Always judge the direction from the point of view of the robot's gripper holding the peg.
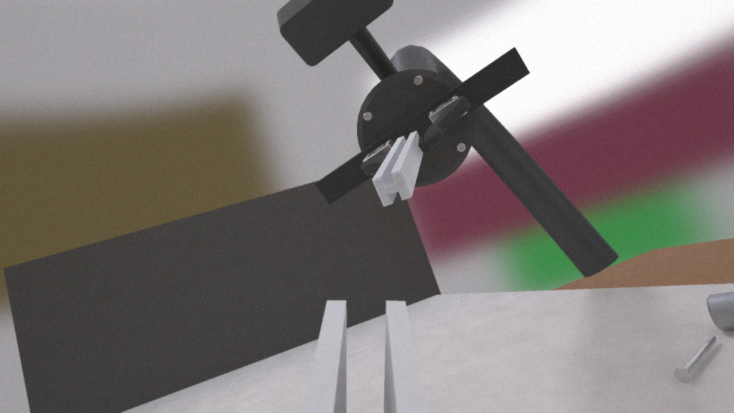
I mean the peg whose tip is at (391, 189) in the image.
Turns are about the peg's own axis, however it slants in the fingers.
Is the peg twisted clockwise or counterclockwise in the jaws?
counterclockwise

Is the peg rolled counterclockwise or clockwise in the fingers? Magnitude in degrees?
counterclockwise, 12°
